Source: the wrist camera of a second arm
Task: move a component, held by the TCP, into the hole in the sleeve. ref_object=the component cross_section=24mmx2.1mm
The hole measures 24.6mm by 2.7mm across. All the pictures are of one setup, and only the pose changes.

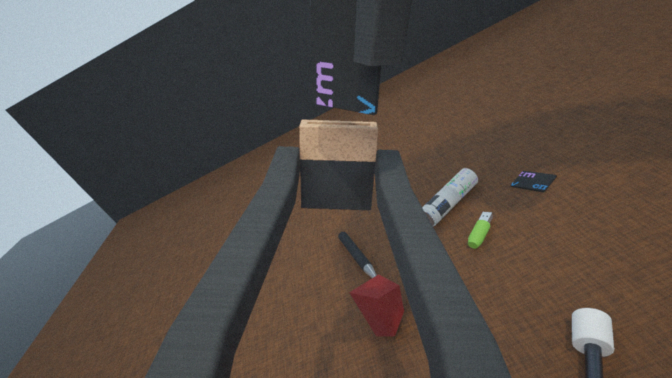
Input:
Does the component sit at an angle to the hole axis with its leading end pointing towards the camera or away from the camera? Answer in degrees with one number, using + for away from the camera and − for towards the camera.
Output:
0
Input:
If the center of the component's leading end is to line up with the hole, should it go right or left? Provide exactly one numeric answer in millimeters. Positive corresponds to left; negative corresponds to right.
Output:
1.3
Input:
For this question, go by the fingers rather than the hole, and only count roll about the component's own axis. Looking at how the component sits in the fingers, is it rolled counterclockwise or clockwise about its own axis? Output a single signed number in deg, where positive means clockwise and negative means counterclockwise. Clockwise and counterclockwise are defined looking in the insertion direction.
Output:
-30
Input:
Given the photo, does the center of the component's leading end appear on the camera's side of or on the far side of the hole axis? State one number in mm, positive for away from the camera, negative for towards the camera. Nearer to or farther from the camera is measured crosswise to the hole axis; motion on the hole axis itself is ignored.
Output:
-18.3
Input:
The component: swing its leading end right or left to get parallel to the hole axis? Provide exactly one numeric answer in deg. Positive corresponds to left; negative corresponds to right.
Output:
0
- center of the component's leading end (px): (343, 108)

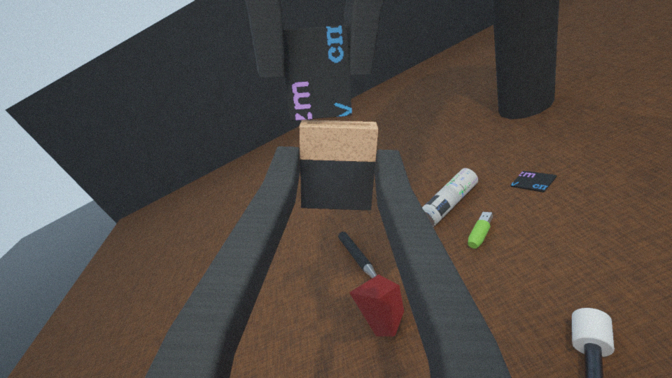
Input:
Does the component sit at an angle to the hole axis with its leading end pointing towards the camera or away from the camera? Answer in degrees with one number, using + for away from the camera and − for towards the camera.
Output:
-8
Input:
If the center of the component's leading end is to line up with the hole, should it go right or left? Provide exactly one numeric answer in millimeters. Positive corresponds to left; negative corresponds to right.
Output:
-7.0
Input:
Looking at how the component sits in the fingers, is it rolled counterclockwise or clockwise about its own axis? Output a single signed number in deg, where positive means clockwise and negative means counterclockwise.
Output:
11
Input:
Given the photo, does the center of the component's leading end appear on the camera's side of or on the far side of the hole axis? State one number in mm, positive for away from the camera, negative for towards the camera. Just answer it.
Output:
1.4
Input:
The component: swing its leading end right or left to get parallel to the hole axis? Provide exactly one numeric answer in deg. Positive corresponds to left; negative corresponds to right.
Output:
6
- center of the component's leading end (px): (321, 117)

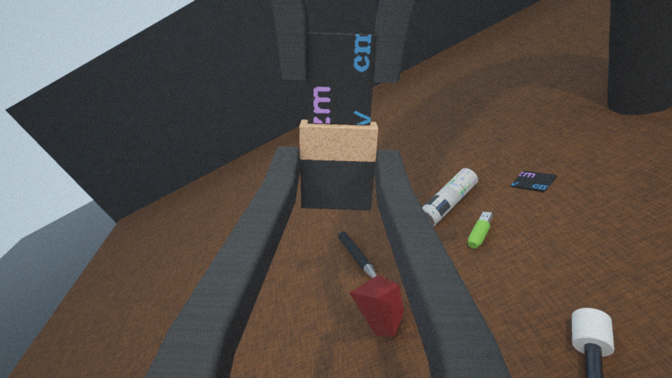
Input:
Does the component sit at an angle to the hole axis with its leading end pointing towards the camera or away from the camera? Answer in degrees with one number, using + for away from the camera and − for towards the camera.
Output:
0
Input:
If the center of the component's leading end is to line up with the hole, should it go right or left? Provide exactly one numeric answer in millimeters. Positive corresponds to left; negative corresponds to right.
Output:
0.0
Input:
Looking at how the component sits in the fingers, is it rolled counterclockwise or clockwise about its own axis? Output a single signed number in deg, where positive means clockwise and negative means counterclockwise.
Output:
0
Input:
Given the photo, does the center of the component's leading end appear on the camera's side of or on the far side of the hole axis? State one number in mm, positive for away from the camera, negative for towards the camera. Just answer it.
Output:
0.0
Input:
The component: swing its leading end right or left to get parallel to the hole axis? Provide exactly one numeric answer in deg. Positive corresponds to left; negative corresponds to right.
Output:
0
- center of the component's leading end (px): (338, 123)
